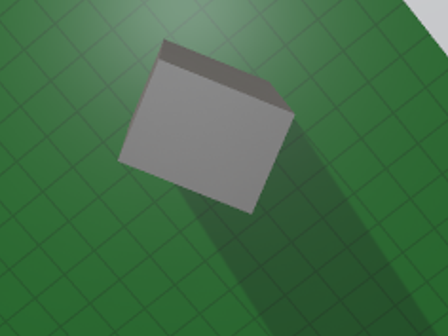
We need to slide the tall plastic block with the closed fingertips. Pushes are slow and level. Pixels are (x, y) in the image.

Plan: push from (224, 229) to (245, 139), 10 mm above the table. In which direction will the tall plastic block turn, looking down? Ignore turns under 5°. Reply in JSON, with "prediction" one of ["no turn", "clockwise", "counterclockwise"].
{"prediction": "counterclockwise"}
